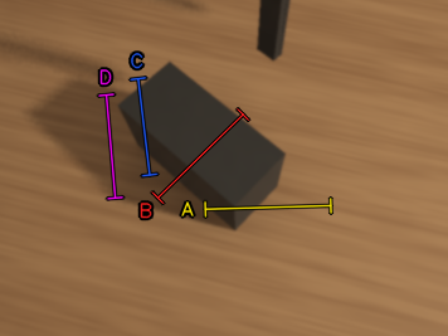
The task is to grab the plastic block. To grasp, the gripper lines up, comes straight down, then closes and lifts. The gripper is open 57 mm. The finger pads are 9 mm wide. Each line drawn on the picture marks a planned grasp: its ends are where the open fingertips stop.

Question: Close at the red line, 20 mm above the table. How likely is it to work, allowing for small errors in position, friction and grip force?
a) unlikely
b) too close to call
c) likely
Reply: c
